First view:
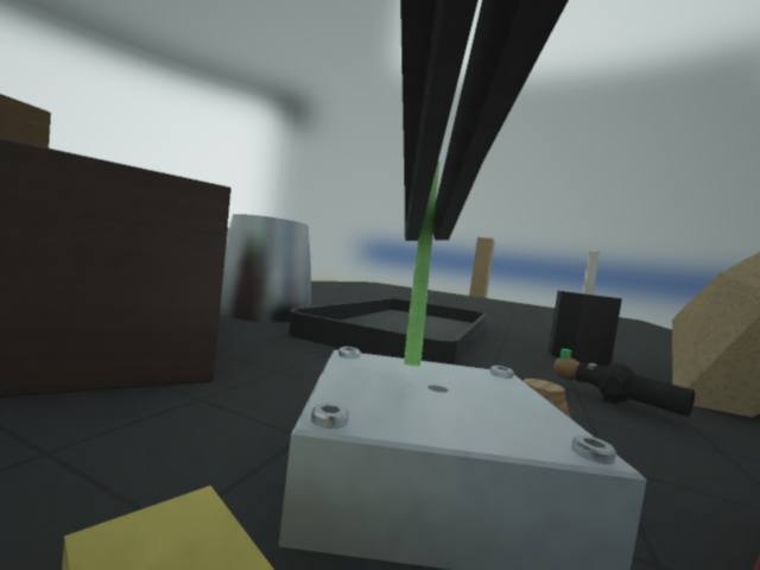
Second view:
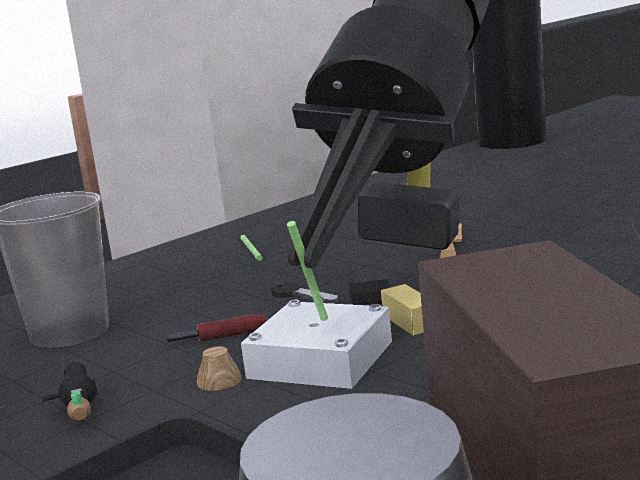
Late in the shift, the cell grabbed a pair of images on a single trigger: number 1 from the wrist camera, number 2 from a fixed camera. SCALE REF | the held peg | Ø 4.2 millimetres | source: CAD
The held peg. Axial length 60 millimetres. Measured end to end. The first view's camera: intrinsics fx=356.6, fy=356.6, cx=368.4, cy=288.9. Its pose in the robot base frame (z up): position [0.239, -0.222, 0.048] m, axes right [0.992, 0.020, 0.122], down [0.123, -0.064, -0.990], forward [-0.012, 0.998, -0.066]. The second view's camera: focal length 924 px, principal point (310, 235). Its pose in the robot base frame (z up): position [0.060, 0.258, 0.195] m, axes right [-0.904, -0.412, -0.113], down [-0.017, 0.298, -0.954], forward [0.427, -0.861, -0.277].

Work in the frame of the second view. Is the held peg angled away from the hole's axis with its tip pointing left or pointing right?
right
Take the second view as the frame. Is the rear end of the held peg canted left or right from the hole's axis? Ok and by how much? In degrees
left, 10 degrees
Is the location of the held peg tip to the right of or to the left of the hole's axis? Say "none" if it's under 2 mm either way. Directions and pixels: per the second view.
right
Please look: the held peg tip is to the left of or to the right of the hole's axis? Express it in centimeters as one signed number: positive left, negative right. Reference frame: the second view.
-0.6
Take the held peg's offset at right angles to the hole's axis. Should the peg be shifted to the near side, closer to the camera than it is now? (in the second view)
No
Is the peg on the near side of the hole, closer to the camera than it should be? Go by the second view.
Yes
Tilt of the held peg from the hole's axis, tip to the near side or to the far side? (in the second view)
far side
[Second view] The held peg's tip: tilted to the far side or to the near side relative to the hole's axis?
far side
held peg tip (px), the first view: (412, 365)
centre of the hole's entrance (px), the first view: (437, 388)
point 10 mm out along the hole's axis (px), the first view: (443, 349)
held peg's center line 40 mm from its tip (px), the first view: (426, 223)
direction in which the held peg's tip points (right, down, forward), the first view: [-0.14, 0.95, -0.29]
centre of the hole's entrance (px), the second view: (314, 325)
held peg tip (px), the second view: (324, 318)
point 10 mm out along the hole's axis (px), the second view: (311, 306)
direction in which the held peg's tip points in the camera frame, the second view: [0.27, 0.79, 0.56]
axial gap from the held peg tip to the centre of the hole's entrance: 0.5 cm
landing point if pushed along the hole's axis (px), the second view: (325, 327)
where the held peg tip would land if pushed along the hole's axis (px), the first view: (409, 383)
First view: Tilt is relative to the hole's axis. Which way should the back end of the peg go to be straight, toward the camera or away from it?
Toward the camera, by 21°.
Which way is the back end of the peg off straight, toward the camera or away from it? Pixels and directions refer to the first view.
Away from the camera, by 21°.
